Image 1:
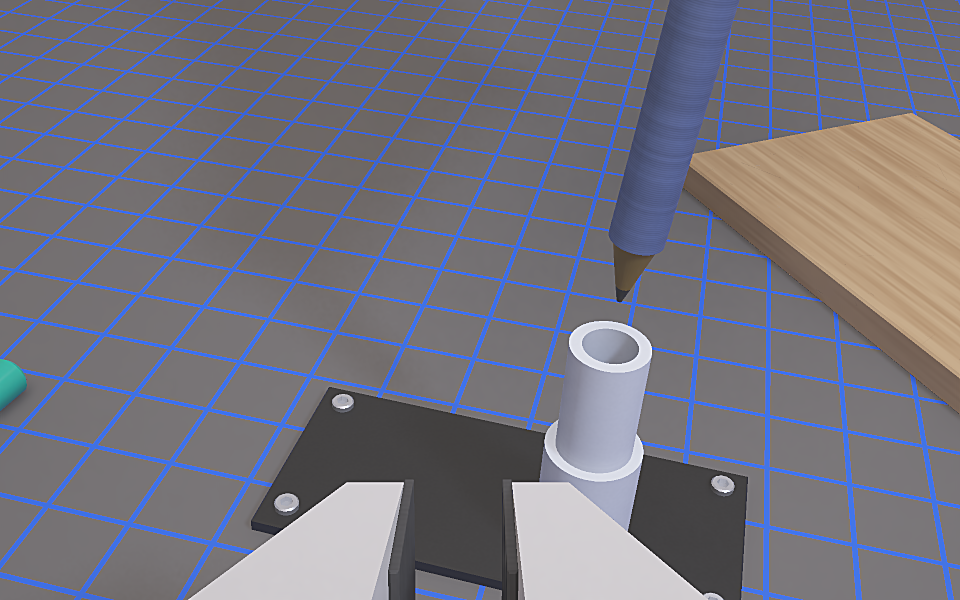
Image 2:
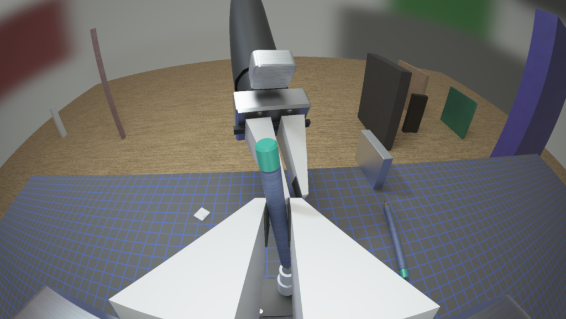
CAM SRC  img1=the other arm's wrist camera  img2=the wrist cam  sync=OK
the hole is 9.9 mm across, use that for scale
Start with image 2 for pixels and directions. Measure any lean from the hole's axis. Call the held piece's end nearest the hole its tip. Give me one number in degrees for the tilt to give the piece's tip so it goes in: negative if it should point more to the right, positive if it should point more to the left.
+5°
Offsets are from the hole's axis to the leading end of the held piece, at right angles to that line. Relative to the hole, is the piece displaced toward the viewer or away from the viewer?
Toward the viewer
